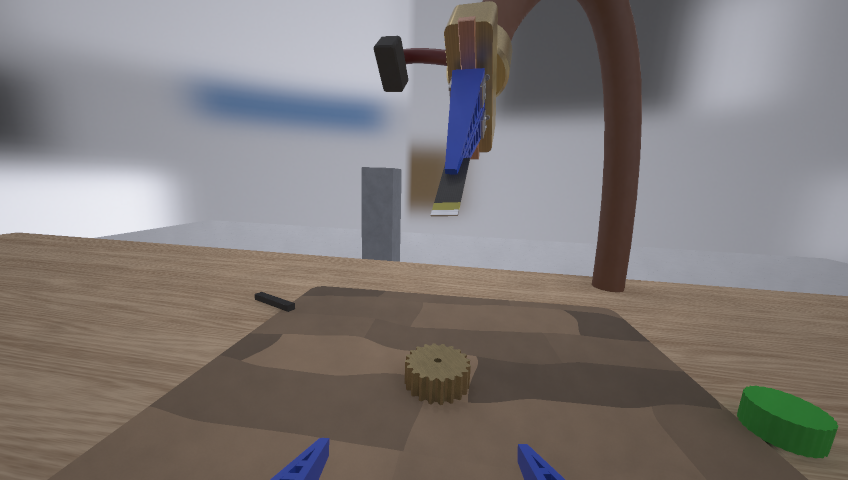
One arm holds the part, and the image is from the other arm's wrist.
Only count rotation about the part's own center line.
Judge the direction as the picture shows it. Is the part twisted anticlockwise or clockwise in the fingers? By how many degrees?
Anticlockwise, 7°
